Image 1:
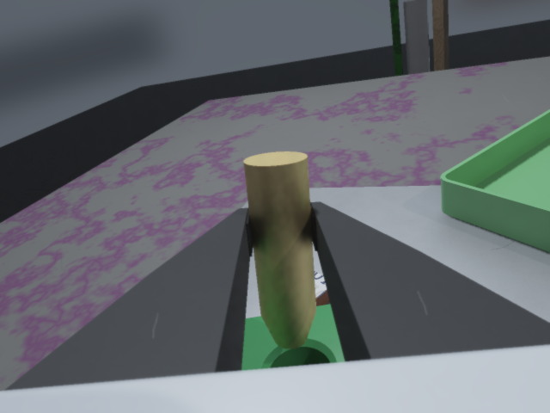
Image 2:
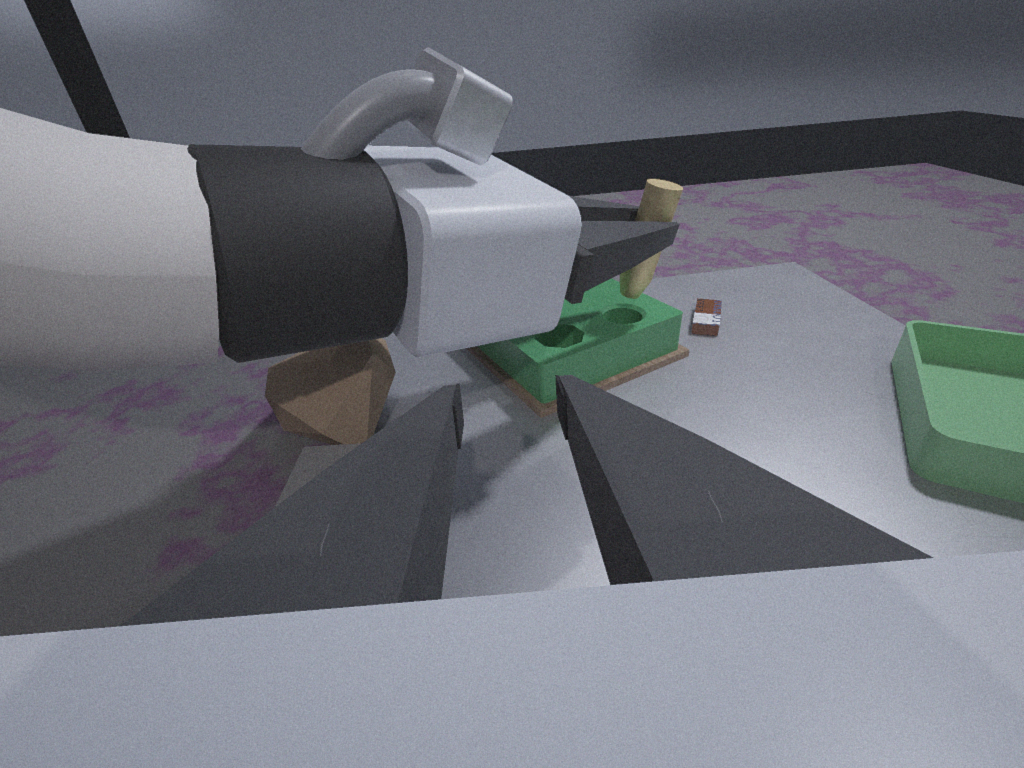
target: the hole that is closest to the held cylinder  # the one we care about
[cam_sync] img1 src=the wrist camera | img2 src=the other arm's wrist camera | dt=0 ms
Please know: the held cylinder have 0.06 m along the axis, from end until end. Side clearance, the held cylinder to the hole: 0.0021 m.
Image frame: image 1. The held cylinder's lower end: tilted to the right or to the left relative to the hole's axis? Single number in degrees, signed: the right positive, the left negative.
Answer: -10

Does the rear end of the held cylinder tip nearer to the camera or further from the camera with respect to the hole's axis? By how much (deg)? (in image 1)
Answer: further, 8 degrees

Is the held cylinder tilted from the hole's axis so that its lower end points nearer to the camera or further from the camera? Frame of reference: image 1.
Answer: nearer

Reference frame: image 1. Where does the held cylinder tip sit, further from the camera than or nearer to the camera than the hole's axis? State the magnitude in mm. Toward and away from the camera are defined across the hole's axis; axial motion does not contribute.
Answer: further, 4 mm

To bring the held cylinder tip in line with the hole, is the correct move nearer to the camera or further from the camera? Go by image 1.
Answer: nearer

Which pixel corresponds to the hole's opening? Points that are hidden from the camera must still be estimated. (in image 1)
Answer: [298, 369]

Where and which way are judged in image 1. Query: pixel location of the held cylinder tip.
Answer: [290, 338]

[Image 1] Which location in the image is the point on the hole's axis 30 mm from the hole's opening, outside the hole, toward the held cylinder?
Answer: [278, 303]

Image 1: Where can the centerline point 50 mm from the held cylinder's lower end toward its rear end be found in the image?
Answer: [278, 193]

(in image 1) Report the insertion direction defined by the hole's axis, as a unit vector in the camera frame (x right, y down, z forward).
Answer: [0.22, 0.86, 0.47]

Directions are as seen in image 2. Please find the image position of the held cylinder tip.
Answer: [629, 294]

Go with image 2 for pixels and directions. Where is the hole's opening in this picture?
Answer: [622, 313]

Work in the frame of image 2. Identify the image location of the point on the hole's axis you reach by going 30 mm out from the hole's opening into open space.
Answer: [626, 262]

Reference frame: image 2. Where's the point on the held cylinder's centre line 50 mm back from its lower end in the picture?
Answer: [658, 205]

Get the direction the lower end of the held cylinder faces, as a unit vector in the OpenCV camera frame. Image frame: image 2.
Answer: [-0.15, 0.81, 0.57]

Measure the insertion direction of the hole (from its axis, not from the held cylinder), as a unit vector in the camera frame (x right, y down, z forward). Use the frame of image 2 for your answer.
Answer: [0.07, 0.83, 0.55]

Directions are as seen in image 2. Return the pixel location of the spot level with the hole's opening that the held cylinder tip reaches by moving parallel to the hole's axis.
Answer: [628, 311]

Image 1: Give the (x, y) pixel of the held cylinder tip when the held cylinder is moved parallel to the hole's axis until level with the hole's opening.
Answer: [296, 359]

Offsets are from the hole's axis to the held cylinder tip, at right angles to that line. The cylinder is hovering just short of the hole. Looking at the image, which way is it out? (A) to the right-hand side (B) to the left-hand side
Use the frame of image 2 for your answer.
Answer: A

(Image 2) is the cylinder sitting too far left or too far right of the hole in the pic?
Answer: too far right
